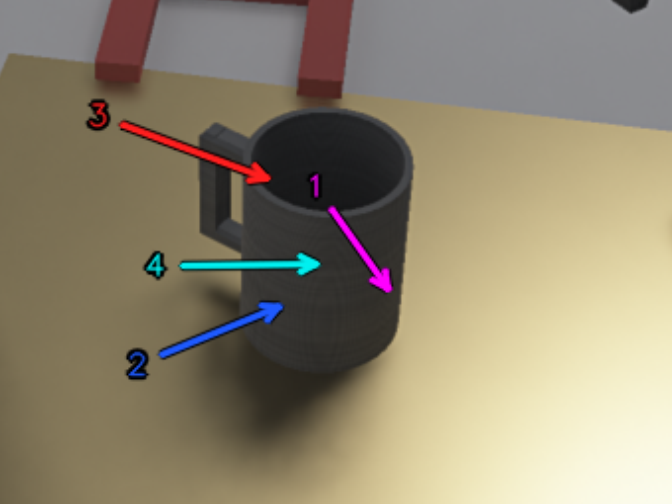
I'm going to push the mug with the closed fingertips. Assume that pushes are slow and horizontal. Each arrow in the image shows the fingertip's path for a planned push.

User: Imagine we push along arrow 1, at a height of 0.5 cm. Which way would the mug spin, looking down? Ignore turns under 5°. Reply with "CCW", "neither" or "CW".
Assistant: CW
